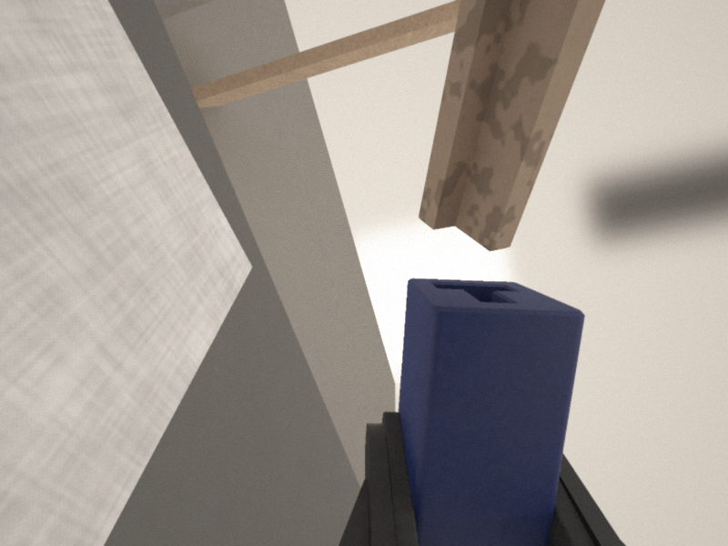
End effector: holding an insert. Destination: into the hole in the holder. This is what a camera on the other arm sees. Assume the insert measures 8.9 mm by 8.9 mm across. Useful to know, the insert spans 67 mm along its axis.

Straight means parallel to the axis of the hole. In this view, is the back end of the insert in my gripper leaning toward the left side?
No

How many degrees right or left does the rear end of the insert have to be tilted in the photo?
10.3° left.

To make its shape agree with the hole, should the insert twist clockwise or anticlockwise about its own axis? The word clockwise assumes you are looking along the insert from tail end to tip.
clockwise

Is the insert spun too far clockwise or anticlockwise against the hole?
anticlockwise

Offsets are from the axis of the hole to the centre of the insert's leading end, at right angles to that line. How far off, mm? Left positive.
1.8 mm

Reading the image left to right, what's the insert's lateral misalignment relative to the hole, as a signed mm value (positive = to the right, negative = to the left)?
-1.8 mm

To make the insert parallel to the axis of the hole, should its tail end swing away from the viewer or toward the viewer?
away

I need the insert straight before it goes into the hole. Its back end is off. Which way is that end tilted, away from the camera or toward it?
Toward the camera.
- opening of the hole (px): (481, 291)
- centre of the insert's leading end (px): (471, 232)
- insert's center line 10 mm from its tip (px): (498, 142)
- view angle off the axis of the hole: 78.6 deg
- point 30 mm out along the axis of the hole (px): (512, 9)
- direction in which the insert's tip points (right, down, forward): [-0.08, 0.81, 0.58]
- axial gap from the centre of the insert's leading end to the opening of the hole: 6.9 mm
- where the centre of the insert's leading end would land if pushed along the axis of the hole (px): (465, 290)
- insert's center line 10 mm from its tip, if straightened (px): (480, 141)
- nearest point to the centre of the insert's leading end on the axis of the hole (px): (488, 233)
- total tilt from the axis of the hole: 25.6 deg
